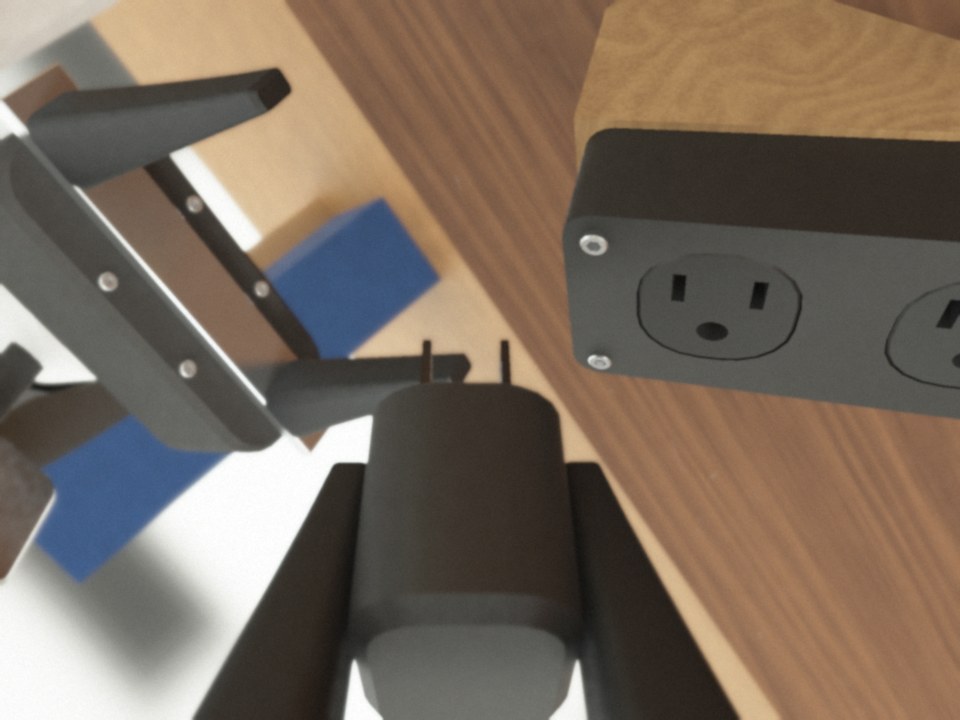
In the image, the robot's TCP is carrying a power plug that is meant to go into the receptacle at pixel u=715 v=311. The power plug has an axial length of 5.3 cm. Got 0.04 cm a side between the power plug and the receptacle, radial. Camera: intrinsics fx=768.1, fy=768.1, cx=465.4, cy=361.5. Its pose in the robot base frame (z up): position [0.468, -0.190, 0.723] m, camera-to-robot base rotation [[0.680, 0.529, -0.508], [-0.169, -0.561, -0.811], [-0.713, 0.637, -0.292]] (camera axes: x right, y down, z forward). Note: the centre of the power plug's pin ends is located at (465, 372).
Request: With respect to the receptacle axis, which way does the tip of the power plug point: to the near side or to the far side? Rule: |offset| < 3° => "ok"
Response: Far side
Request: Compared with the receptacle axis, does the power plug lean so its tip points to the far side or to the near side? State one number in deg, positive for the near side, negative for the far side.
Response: -12
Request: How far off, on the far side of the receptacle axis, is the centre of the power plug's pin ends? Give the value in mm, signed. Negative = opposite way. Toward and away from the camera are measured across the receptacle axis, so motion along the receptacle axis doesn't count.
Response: 5.6
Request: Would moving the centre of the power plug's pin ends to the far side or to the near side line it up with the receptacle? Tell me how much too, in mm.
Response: 5.6 mm to the near side
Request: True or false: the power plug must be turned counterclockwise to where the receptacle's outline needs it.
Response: True
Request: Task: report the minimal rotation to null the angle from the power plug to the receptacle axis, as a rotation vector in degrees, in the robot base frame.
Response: [8, -17, -5]
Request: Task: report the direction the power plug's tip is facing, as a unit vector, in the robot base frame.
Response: [-0.73, -0.16, -0.66]
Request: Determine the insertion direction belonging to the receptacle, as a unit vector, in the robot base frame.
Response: [-0.51, 0.00, -0.86]
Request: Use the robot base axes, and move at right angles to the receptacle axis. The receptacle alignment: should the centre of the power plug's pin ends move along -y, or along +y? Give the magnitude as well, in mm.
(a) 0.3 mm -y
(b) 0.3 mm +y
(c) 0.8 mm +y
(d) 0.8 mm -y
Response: d
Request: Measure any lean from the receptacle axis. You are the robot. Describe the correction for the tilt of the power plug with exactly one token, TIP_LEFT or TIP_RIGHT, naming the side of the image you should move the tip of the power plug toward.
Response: TIP_RIGHT
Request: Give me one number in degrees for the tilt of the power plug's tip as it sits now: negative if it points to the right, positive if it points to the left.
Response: +15°
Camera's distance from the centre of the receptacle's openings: 13.8 cm
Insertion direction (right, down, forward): [0.26, -0.82, 0.51]
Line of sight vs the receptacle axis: 52°
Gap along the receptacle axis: 19.4 mm
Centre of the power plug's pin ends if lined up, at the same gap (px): (703, 407)
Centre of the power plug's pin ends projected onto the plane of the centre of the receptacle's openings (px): (493, 285)
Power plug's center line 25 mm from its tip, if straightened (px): (423, 505)
